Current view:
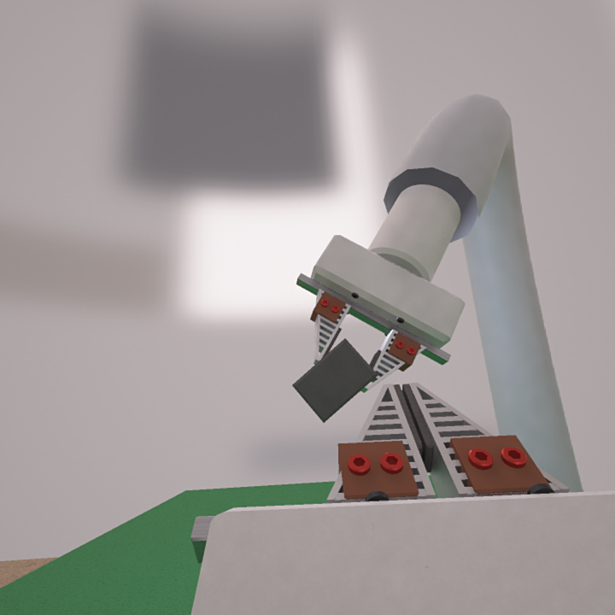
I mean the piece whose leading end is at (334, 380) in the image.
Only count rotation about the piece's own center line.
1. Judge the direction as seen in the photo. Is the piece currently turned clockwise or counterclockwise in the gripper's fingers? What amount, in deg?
Clockwise, 19°
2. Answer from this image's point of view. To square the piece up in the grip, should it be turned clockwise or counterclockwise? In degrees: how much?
Counterclockwise, 19°
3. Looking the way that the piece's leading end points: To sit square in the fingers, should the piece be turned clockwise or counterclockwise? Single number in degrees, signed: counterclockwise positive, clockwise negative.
-19
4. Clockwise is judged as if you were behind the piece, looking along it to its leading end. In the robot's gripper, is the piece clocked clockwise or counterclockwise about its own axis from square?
Counterclockwise
